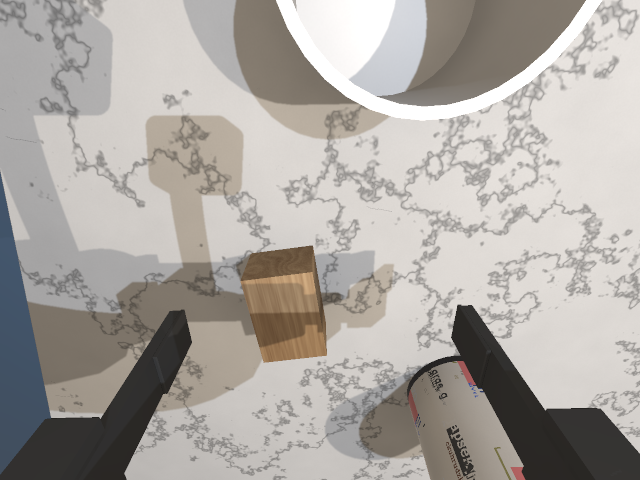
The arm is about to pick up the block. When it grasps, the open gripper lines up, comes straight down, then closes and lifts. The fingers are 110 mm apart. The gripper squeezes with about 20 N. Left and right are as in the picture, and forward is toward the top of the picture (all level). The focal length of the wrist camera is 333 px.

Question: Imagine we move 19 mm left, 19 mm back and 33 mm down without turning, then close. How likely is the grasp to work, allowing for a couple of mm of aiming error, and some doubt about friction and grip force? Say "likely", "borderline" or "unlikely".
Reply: borderline

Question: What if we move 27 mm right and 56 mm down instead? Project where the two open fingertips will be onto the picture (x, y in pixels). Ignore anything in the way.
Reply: (271, 260) and (465, 257)

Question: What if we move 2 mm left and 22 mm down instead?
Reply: (201, 295) and (432, 291)
